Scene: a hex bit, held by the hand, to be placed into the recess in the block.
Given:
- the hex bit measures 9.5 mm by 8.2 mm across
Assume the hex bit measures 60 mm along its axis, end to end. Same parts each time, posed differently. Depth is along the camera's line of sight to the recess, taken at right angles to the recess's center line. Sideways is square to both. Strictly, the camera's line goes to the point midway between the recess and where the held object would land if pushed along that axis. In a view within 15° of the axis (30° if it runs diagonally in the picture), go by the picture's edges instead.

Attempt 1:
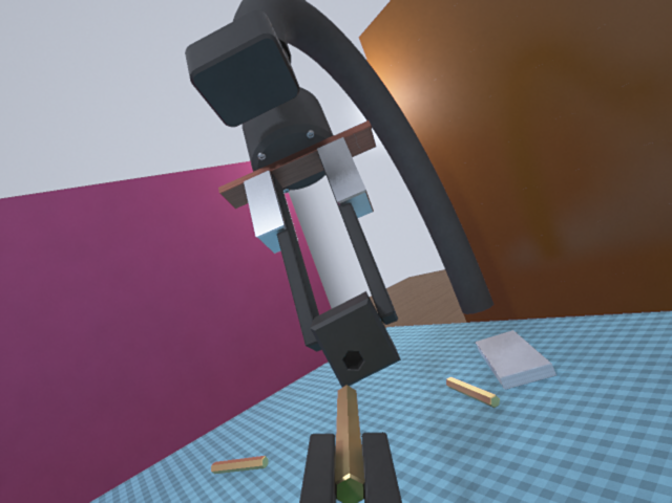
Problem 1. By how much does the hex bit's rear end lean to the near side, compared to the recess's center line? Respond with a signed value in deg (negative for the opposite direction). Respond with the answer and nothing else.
+1

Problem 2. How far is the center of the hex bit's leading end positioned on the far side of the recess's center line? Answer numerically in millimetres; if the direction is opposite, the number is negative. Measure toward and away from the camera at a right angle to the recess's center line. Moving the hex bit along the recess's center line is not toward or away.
+10.5

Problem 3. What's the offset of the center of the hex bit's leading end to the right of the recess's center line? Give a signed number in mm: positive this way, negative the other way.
-3.0
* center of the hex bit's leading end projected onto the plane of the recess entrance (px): (347, 382)
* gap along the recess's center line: 12.8 mm

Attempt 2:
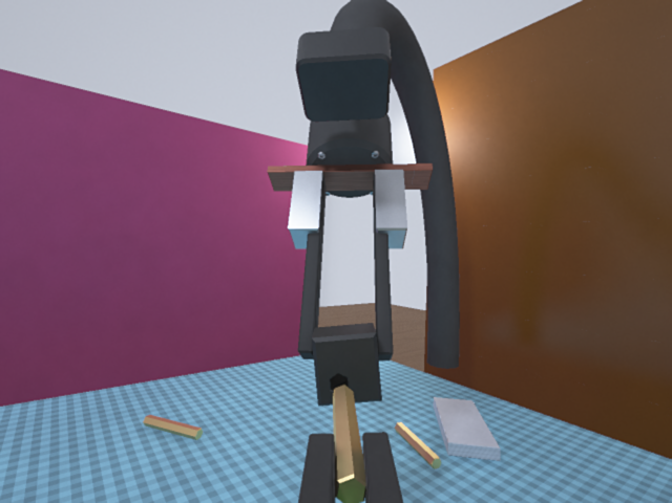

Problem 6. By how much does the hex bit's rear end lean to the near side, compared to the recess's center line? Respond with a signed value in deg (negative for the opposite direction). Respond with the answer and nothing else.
0

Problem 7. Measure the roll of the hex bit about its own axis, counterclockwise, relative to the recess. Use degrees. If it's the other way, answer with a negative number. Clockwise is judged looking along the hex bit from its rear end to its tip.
-14

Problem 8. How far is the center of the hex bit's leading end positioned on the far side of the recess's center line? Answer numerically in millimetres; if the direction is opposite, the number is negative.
-1.4

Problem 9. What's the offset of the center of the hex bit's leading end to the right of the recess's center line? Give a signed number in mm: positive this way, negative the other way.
+1.7
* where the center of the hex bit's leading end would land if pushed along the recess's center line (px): (342, 381)
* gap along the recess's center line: 14.5 mm

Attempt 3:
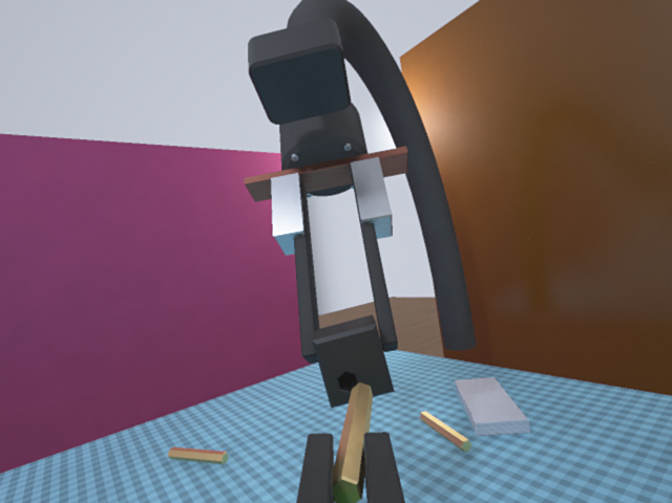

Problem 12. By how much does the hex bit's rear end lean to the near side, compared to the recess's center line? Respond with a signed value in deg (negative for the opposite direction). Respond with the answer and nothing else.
-1

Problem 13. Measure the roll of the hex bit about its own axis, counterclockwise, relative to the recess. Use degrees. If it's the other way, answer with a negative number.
-1

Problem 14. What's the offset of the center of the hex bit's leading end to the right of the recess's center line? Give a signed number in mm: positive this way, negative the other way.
+6.2
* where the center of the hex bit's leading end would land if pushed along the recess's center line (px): (361, 381)
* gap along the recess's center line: 11.3 mm

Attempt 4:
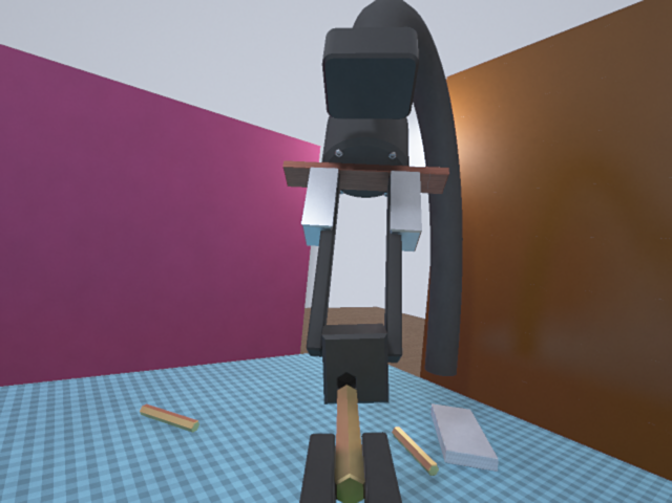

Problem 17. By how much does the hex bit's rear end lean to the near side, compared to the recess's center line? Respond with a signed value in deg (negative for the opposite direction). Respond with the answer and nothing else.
0

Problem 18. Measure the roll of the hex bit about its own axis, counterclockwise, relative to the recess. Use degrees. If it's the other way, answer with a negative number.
0

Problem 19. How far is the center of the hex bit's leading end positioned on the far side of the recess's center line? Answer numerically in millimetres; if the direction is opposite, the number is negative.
0.0

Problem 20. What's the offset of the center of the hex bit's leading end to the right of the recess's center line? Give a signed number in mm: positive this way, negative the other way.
0.0
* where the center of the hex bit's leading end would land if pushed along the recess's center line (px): (346, 383)
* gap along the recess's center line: 12.8 mm

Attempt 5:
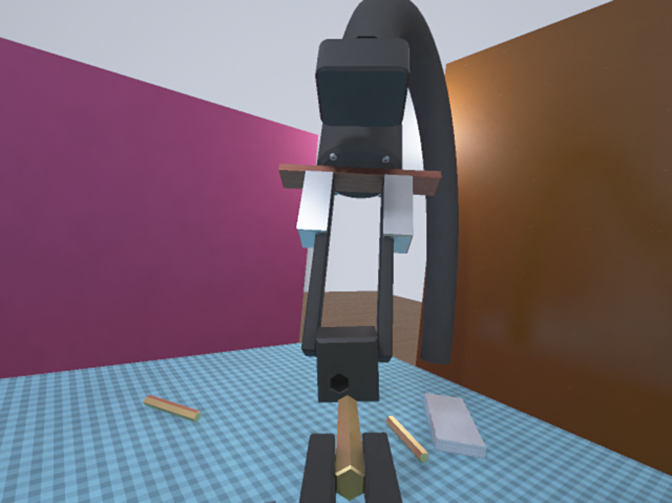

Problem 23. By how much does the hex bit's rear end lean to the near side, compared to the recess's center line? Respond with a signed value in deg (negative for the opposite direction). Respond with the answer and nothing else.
+9

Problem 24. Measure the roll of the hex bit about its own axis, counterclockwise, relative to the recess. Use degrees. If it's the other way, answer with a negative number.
-4

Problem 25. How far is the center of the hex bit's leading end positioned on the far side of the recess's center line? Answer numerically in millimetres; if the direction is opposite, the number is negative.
-0.7

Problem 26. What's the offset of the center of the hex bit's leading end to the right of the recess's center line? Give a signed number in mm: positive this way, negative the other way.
+3.6
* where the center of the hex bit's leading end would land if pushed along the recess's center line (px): (346, 382)
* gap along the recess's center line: 22.9 mm

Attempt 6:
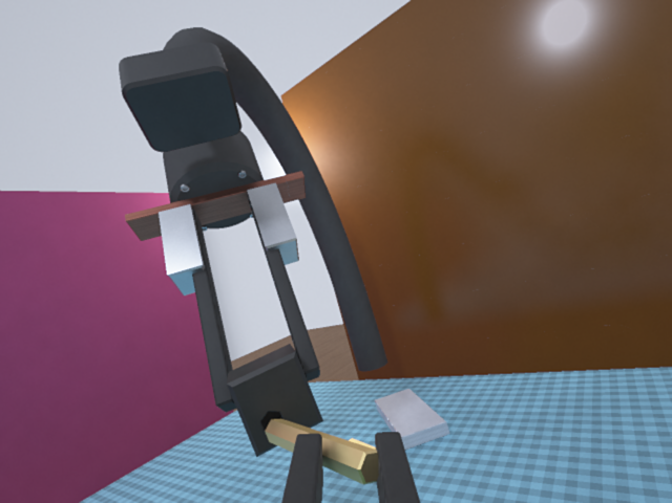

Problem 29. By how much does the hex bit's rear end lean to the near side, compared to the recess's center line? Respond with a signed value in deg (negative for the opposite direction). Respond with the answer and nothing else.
+4

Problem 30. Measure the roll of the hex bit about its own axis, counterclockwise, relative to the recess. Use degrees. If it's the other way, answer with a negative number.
+1

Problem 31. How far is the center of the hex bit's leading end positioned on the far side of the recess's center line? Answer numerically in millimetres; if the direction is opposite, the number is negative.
+1.5

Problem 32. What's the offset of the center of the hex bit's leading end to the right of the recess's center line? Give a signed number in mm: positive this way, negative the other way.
+0.3
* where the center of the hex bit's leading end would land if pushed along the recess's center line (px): (274, 425)
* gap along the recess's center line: 4.1 mm

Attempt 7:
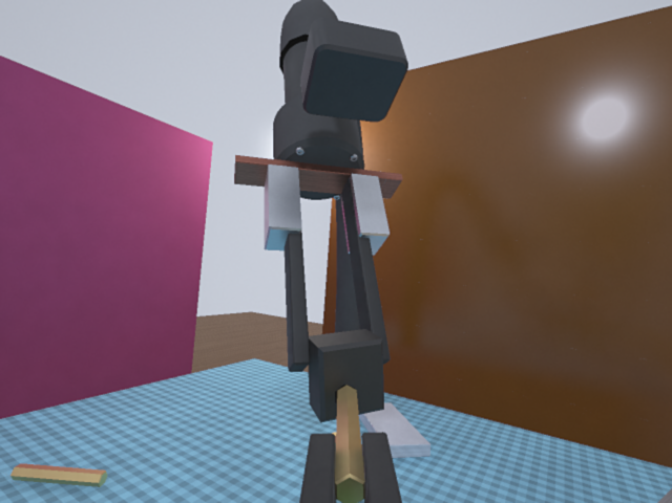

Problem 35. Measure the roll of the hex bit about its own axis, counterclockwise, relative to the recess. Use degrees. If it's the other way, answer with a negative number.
0

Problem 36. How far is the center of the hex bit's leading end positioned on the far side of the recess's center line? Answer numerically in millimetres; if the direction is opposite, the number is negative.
-1.2
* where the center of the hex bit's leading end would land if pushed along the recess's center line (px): (345, 392)
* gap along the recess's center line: 2.6 mm

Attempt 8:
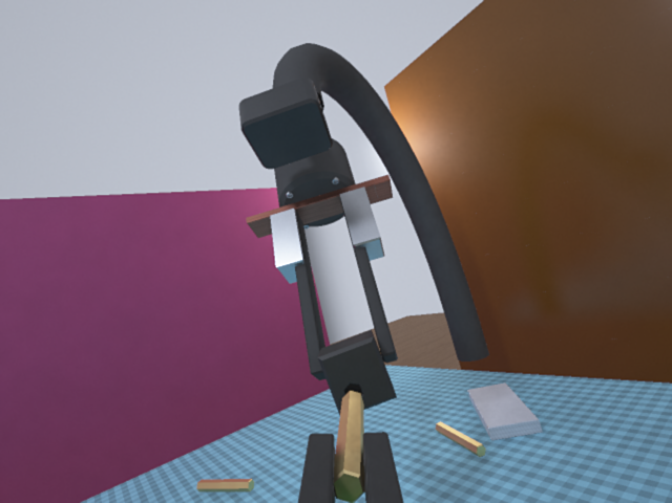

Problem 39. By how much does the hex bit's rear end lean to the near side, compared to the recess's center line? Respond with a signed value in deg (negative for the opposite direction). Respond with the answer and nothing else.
0

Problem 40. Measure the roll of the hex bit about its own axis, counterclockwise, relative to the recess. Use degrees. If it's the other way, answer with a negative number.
-5

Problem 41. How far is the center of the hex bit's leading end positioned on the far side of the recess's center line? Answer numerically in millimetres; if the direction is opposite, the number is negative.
-7.0

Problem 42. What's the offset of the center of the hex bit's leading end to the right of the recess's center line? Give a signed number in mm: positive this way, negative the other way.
-0.3
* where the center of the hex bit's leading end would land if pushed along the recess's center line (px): (352, 379)
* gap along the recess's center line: 28.5 mm
